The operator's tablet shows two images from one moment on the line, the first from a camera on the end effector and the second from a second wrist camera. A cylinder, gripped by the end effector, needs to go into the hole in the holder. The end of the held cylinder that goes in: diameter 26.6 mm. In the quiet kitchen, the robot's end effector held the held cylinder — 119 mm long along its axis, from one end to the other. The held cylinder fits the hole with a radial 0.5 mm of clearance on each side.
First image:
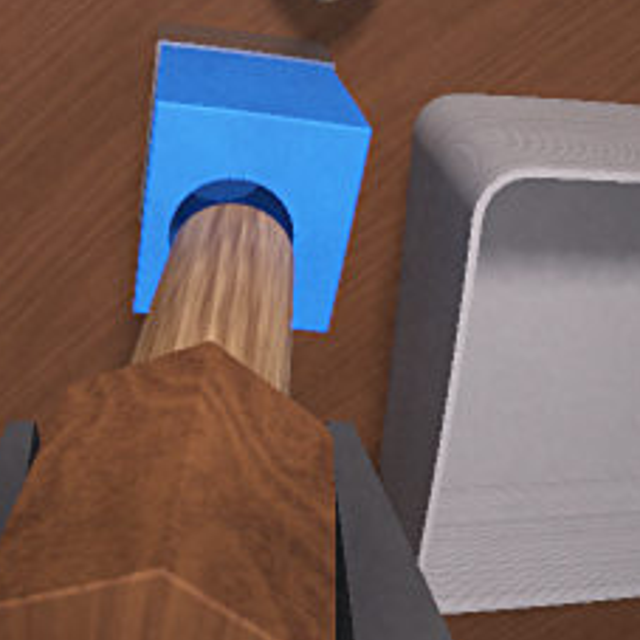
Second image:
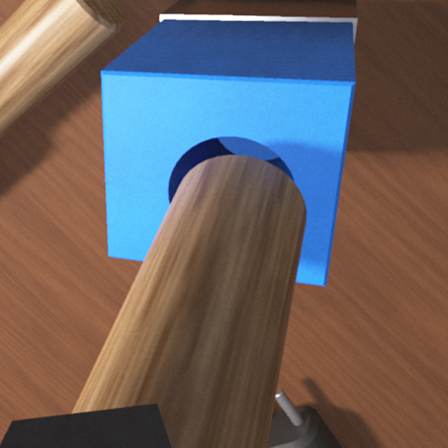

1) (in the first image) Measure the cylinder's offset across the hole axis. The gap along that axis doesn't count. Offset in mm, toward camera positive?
-3 mm

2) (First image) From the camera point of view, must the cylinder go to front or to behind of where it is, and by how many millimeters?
To front, 3 mm

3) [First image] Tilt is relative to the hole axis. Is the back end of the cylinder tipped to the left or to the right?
left

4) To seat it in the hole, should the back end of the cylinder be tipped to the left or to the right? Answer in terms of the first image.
right

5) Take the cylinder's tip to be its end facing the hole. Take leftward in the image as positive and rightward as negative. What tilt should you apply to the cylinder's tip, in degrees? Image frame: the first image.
7°

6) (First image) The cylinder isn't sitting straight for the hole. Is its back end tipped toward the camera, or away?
Toward
